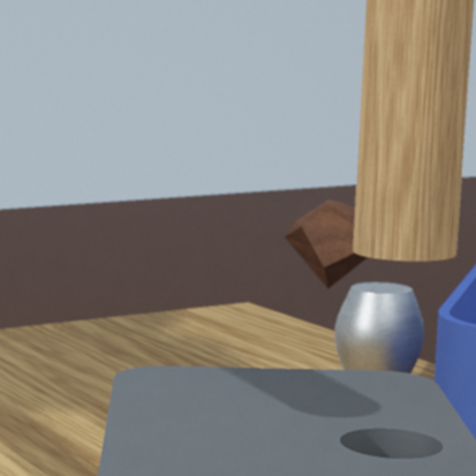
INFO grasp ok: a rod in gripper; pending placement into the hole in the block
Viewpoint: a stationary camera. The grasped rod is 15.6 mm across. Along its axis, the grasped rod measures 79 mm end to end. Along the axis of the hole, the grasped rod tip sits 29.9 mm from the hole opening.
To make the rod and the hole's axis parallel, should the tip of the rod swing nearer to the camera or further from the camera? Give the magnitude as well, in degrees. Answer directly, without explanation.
0°
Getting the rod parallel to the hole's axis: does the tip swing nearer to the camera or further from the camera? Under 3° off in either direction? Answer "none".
none
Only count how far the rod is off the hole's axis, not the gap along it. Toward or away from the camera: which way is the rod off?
Away from the camera
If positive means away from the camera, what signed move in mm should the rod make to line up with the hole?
-4 mm
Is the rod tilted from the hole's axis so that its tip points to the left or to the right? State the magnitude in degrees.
0°
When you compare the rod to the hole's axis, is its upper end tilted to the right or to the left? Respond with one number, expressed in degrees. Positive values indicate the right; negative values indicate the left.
0
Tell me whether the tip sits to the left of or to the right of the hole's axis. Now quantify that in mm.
0 mm
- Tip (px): (404, 252)
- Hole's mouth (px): (391, 443)
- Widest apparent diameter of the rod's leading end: 103 px
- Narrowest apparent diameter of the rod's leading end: 16 px
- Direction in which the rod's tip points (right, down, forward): [0.00, 0.97, 0.23]
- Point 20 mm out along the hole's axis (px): (398, 319)
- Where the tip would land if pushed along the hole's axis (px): (393, 436)
